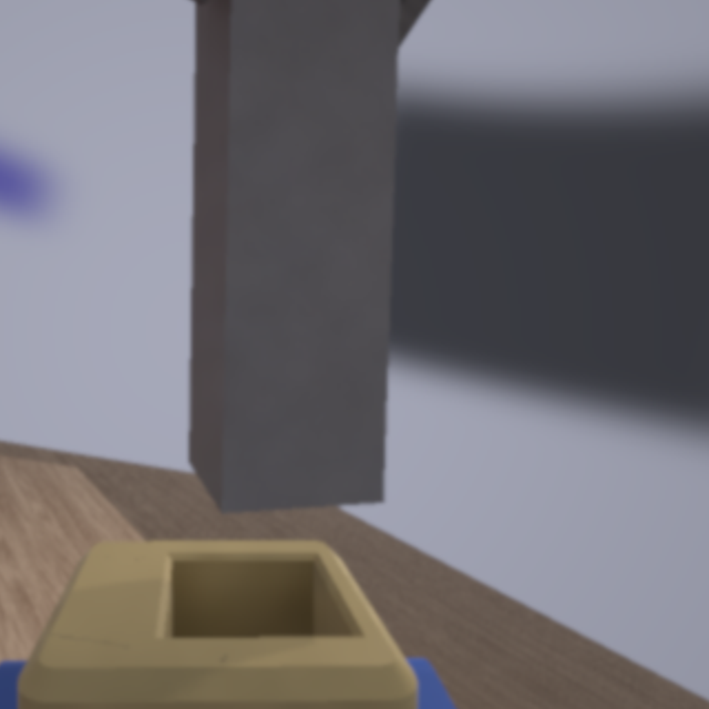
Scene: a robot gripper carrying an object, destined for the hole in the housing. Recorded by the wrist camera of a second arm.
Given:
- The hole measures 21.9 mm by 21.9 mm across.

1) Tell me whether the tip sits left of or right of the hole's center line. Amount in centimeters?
0.34 cm right
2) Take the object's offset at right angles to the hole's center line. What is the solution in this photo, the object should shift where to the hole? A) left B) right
A
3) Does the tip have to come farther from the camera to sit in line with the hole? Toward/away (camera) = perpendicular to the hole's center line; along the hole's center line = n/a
yes
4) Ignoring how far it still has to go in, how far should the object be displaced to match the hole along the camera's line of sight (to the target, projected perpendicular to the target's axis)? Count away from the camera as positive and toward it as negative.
+2.8 mm
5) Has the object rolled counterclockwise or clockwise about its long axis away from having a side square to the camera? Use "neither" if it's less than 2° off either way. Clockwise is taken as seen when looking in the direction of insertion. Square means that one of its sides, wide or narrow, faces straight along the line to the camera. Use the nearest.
counterclockwise
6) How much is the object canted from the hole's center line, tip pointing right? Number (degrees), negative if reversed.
-1
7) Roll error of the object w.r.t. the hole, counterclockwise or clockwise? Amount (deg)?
12° counterclockwise
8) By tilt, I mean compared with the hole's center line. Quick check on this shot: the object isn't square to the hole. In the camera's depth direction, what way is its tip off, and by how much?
Away from the camera, 3°
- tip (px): (275, 480)
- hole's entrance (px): (250, 588)
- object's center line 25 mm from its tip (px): (280, 285)
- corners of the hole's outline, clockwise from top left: (172, 555), (313, 554), (355, 632), (163, 633)
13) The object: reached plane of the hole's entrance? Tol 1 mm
no
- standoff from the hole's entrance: 1.53 cm
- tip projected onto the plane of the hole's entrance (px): (276, 599)
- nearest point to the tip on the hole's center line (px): (249, 474)
